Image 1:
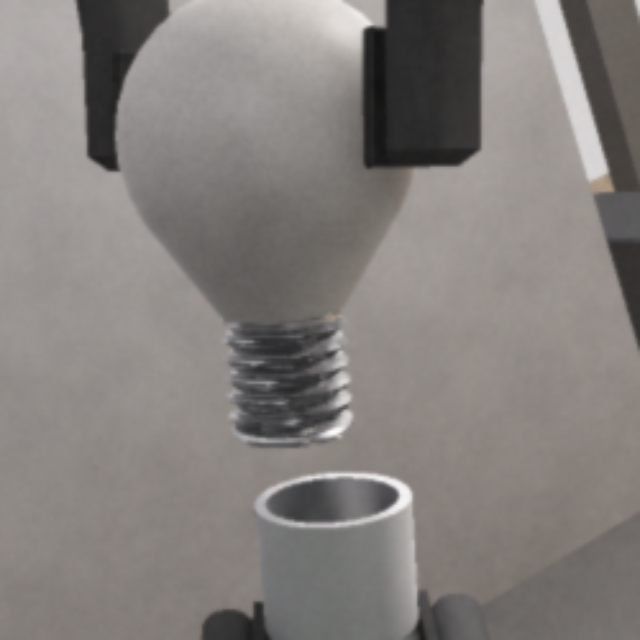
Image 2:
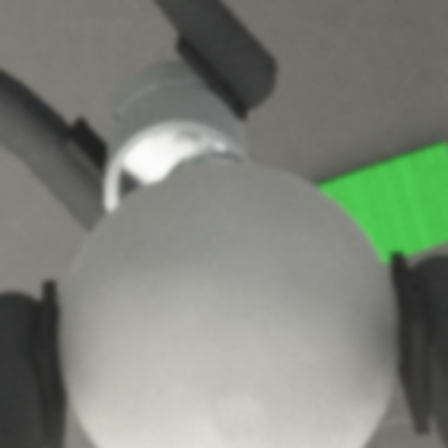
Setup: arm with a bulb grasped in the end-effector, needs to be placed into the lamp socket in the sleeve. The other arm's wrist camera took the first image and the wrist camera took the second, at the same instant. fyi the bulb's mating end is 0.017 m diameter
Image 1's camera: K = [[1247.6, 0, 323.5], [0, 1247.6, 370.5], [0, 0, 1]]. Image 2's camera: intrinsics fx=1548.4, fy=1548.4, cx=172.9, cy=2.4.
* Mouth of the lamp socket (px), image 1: (332, 498)
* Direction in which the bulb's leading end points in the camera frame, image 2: [-0.02, -0.25, 0.97]
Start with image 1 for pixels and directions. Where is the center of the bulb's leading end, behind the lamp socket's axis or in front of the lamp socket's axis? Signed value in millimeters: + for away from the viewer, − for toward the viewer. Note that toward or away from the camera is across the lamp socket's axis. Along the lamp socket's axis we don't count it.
1.2
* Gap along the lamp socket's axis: 9.7 mm
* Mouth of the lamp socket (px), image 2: (180, 192)
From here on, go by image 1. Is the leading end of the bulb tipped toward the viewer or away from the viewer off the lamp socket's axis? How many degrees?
0 deg
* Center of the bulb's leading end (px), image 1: (292, 431)
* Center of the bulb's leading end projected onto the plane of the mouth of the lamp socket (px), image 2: (210, 176)
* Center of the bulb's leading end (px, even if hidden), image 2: (213, 202)
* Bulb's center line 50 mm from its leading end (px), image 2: (233, 377)
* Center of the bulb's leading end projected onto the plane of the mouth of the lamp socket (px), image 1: (297, 498)
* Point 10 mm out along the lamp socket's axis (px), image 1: (327, 429)
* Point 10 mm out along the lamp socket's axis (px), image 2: (181, 219)
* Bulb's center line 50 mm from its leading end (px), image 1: (261, 53)
